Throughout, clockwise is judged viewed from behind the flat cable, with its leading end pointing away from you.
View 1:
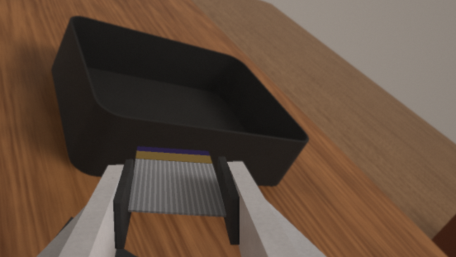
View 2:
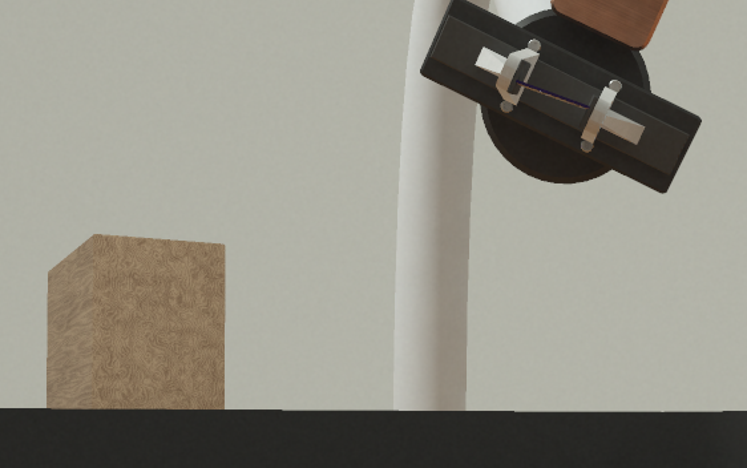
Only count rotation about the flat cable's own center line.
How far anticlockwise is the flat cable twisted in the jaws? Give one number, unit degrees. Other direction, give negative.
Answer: -6
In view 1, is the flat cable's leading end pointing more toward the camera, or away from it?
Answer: Away
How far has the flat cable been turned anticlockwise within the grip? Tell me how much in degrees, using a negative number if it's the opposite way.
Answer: -6
